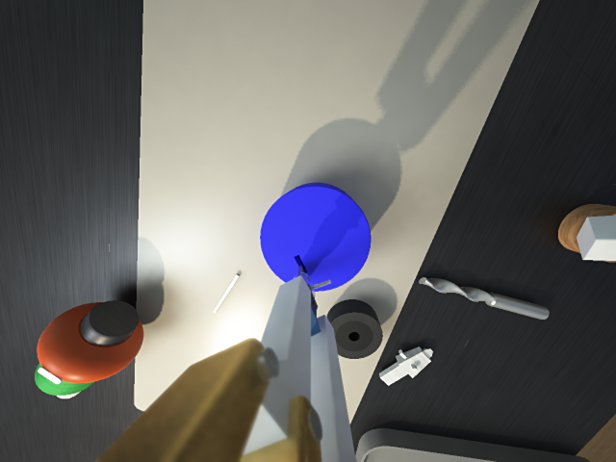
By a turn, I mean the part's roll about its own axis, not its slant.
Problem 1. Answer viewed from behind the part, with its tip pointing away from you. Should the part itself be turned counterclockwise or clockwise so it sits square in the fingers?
counterclockwise
